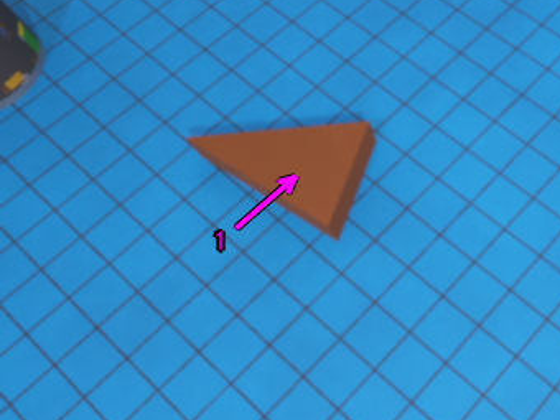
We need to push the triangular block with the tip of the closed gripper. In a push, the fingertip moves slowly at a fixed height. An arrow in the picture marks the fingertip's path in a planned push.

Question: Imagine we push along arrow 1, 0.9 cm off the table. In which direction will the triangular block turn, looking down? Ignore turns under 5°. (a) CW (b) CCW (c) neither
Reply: c
